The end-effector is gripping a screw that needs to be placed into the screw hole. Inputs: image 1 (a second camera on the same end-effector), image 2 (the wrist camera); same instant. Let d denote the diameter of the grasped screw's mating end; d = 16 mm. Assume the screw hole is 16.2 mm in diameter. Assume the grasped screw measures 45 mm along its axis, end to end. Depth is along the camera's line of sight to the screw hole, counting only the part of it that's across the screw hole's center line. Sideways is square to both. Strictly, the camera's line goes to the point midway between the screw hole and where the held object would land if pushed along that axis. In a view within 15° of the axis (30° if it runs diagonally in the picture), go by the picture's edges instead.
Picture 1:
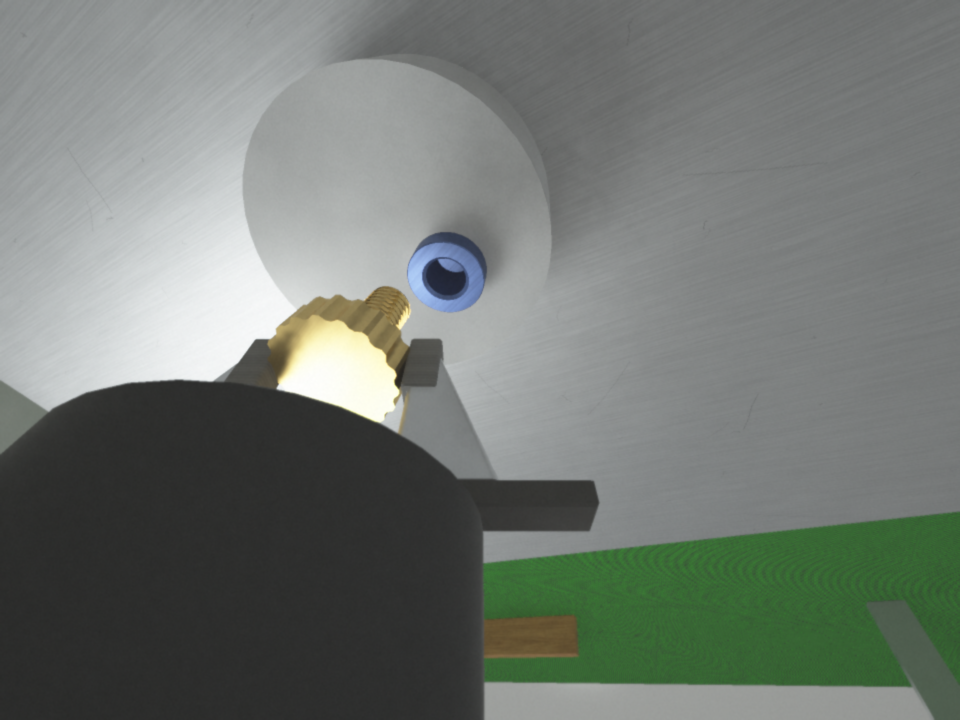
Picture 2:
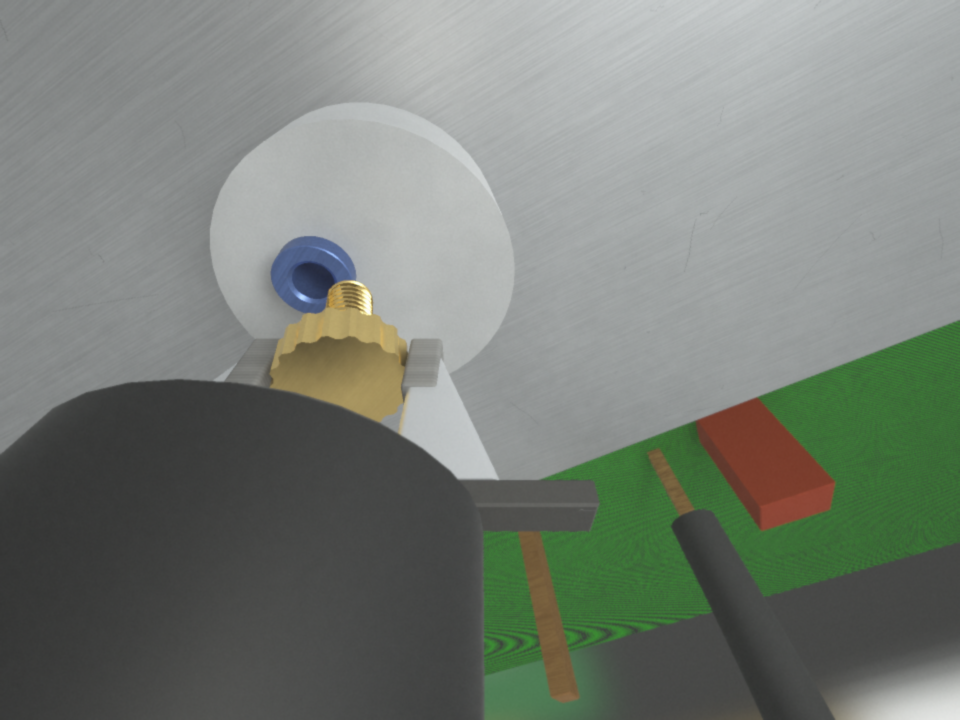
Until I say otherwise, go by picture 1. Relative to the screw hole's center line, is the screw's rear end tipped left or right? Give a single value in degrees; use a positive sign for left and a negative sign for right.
6
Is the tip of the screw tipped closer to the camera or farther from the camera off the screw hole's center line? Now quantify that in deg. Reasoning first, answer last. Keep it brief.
Tip at (390, 304)
30 mm back along its center line: (355, 348)
If it were straight, that would be at (362, 355)
The difference has a component of 2.8 px closer to the camera
At about 2.33 px/mm, that's 2.8 / 2.33 = 1.2 mm
Its rear end leans asin(1.2 / 30) = 2° that way, so its tip points farther from the camera
So: 2° farther
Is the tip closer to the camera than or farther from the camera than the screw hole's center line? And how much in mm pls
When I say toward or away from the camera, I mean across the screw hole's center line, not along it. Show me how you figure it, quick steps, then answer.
Picture 1: tip at (390, 304), screw hole at (445, 279)
Picture 2: tip at (350, 297), screw hole at (312, 283)
Let g be the gap along the axis, d the offset away from picture 1's camera, and s the offset to the right in picture 1
s ≈ -14.6 mm
In picture 1 it looks 16.2 mm out along the axis: 0.5 g + 0.86 d + 0.08 s = 16.2
In picture 2 it looks -0.6 mm out along the axis: 0.52 g - 0.85 d + 0.09 s = -0.6
Solving: g = 17.6 mm, d = 9.9 mm
So: 9.9 mm farther
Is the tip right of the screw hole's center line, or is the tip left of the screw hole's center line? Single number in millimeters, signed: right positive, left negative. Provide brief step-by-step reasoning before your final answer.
Tip at (390, 304), screw hole at (445, 279)
Gap along the axis ≈ 17.5 mm
Pushed straight in, it lands at (402, 282)
Its miss has a component of 37.3 px left
Scale that way ≈ 2.56 px/mm
Offset = 37.3 / 2.56 = 14.6 mm
So: -14.6
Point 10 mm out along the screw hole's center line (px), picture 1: (440, 292)
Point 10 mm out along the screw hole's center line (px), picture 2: (307, 295)
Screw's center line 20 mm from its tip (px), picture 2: (348, 332)
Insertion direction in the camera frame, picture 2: [-0.12, -0.63, 0.77]
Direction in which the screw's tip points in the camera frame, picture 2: [-0.18, -0.68, 0.71]
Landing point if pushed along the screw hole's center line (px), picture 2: (356, 275)
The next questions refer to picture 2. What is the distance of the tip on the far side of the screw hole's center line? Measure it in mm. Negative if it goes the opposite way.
-10.3
